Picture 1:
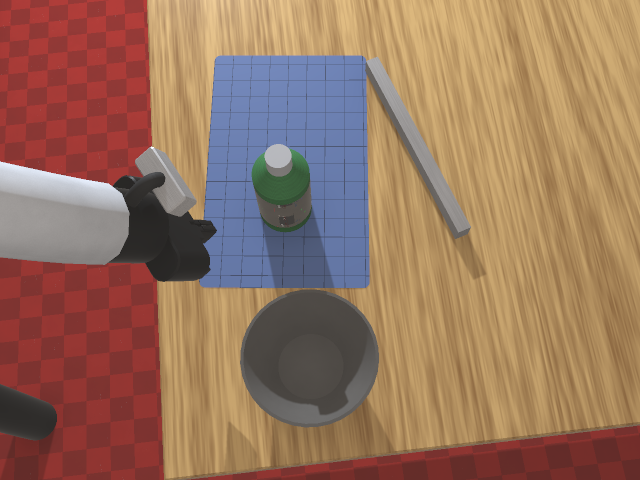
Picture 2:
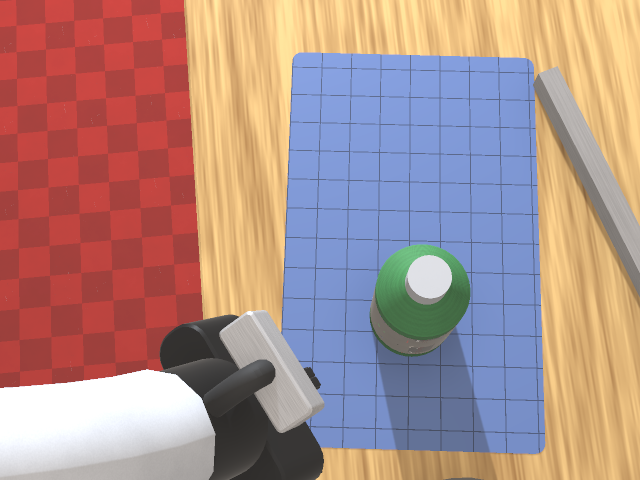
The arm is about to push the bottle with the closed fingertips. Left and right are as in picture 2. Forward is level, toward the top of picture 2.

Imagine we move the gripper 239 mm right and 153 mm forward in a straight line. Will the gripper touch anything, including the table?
Yes.
